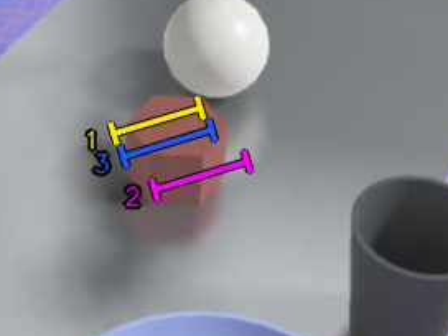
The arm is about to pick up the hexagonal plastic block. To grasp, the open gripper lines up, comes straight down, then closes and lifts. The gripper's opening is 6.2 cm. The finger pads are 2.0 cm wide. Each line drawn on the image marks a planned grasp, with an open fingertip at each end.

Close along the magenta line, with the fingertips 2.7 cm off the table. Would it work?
No
